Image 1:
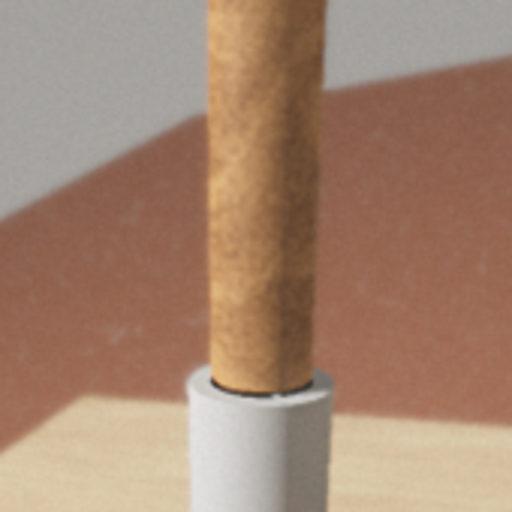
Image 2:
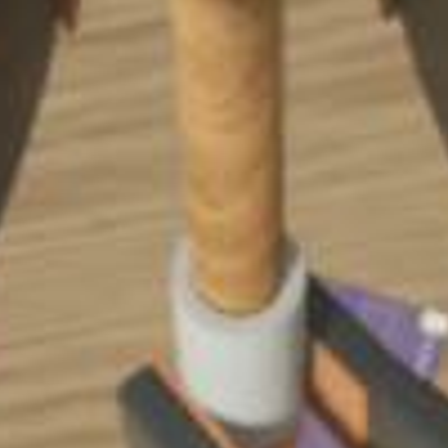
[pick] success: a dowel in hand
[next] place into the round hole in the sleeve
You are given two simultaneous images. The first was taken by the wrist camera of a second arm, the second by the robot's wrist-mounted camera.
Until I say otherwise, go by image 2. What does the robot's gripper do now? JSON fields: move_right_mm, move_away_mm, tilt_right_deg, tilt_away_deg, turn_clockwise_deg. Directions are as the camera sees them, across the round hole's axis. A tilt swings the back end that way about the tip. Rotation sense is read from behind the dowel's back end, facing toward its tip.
{"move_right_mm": 0.0, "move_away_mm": 0.0, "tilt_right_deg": 0, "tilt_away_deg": 0, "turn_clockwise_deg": 0}
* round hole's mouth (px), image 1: (261, 380)
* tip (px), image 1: (261, 379)
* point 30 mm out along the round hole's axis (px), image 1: (267, 26)
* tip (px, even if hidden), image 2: (238, 271)
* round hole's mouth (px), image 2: (238, 272)
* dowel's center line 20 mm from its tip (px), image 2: (234, 160)
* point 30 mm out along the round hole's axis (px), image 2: (231, 97)
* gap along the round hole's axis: 0.2 mm
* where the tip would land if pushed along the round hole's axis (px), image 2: (238, 272)
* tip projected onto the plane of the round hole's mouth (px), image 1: (261, 380)
